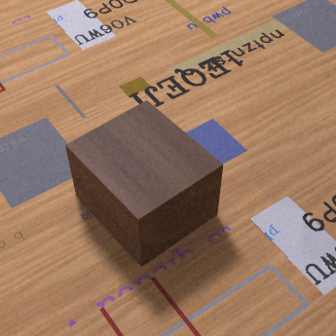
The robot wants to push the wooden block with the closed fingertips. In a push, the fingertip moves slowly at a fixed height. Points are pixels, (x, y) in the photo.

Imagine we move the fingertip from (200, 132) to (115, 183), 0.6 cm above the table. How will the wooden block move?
It slides, and turns counterclockwise by about 50° (seen from above).
